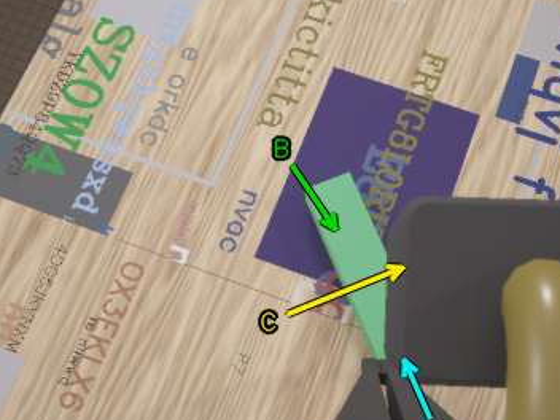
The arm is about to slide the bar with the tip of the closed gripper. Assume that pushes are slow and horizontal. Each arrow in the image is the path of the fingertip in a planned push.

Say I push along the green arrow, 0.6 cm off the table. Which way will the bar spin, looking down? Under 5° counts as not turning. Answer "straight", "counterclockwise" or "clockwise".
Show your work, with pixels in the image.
The push goes from (293, 166) to (335, 228).
In the image, it goes mostly down.
The center of mass is at (365, 273).
The push's line passes through the center of mass.
Pushing down, through the center of mass, slides it with almost no turn.
Answer: straight
